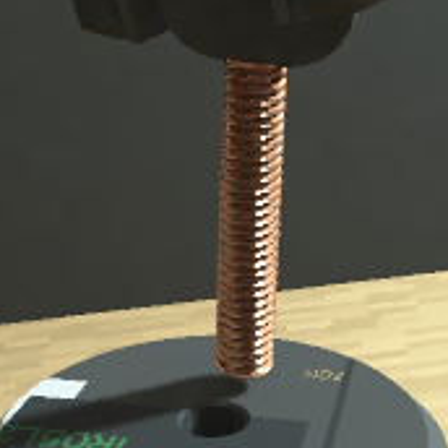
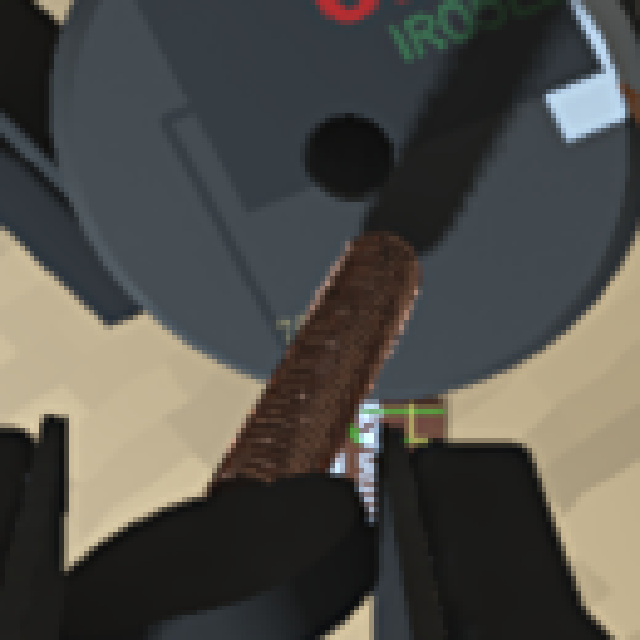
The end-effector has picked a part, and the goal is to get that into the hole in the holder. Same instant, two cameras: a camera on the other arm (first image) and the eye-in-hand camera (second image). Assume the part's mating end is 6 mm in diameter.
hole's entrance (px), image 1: [213, 418]
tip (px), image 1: [243, 363]
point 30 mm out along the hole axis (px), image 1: [202, 108]
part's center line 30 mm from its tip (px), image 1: [254, 84]
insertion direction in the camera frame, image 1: [0.03, 0.99, 0.16]
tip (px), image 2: [382, 269]
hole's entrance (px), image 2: [351, 156]
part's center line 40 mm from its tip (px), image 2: [209, 592]
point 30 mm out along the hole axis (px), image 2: [299, 397]
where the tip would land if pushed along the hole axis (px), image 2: [384, 255]
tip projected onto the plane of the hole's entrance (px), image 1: [244, 381]
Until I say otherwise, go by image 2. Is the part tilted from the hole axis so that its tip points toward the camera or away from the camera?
away
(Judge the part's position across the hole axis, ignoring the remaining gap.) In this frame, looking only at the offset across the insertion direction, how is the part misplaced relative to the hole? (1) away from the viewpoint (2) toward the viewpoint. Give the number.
1
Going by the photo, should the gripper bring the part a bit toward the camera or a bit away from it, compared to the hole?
A bit toward the camera, 7.1 mm.
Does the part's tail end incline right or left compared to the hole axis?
left
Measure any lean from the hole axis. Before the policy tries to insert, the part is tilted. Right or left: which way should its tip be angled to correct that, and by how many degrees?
Left, 9 degrees
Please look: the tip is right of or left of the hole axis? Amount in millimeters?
right, 3.6 mm
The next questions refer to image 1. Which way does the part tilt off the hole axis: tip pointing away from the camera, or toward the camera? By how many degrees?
away, 9°
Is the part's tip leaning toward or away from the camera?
It's leaning away from the camera.
